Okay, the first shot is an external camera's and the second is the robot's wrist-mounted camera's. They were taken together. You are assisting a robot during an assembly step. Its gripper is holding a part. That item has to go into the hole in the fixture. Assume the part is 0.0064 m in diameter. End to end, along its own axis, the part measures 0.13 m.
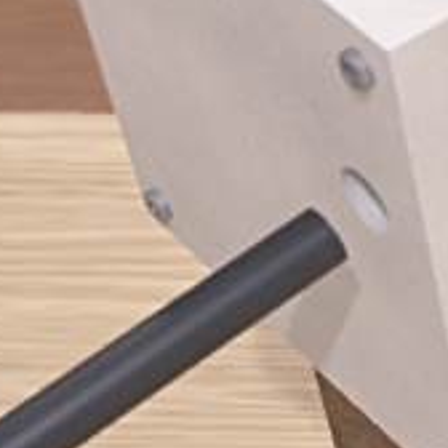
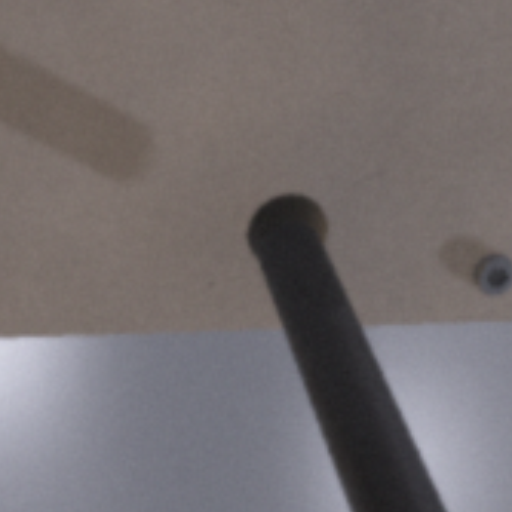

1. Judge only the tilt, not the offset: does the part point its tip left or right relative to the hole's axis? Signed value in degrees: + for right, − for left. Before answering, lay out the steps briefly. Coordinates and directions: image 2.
Tip at [290, 251]
30 mm back along its center line: [346, 387]
If it were straight, that would be at [375, 385]
The difference has a component of 28.9 px left
At about 11.83 px/mm, that's 28.9 / 11.83 = 2.4 mm
Its back end leans asin(2.4 / 30) = 5° that way, so its tip points right
=> 5
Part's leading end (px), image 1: [327, 234]
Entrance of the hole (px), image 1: [366, 202]
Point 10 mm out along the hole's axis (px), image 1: [280, 254]
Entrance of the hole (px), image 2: [287, 232]
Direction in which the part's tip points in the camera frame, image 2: [0.00, -0.41, 0.91]
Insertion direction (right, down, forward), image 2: [-0.08, -0.41, 0.91]
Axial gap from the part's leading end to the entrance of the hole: 4.8 mm
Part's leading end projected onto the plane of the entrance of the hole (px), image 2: [278, 233]
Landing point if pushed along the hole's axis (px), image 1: [368, 209]
